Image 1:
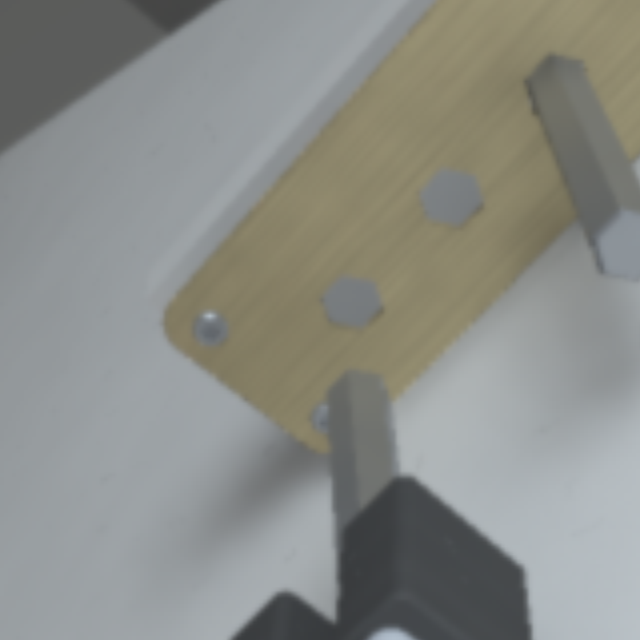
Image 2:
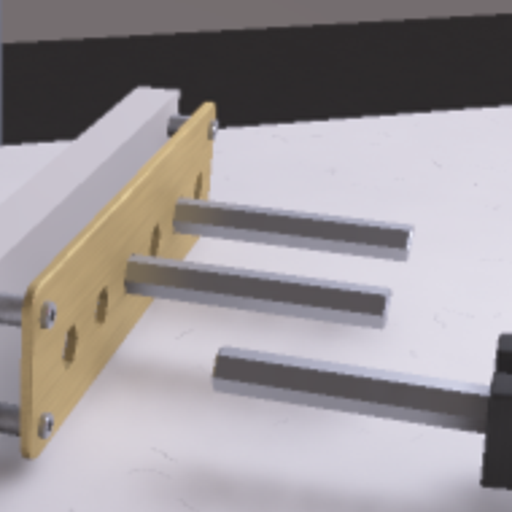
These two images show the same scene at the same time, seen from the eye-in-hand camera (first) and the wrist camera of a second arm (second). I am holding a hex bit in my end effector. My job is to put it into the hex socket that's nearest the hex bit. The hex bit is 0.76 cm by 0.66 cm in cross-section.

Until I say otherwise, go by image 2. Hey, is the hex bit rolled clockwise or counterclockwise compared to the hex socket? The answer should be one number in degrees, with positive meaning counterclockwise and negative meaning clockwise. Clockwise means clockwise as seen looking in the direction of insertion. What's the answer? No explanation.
0

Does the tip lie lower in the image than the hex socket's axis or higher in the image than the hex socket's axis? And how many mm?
0 mm

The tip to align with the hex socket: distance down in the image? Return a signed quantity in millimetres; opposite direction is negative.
0
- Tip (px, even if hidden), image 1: (358, 395)
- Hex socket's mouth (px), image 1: (352, 304)
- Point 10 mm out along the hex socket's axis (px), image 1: (355, 339)
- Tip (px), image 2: (216, 368)
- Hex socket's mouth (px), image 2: (70, 347)
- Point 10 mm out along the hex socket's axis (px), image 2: (127, 356)
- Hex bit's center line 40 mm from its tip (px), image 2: (468, 407)
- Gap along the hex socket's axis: 25 mm
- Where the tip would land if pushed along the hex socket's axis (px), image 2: (70, 345)
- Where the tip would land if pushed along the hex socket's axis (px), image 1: (350, 303)
